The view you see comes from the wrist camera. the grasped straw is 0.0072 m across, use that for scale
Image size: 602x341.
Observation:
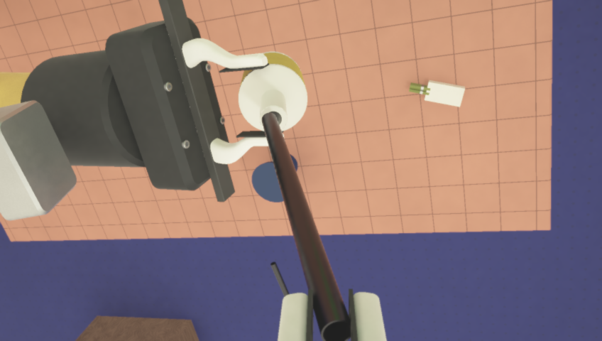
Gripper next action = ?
Swing the grasped straw's tail end 6° left and 2° toward the camera, pivoting on its tip. Move the grasped straw 2.0 mm right and 1.5 mm away from the camera. Then push it straight in.

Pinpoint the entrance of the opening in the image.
[273, 119]

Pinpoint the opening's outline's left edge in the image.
[265, 119]

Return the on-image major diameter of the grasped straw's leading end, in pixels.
15

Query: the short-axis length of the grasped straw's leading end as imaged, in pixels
14

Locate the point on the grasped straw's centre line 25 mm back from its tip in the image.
[275, 140]

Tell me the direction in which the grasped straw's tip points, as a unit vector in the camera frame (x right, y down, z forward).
[-0.17, -0.43, 0.89]

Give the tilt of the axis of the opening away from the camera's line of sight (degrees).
17

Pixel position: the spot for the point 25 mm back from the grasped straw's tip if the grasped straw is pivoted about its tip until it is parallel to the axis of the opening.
[269, 138]

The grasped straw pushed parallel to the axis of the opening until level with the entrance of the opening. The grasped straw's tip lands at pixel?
[269, 116]
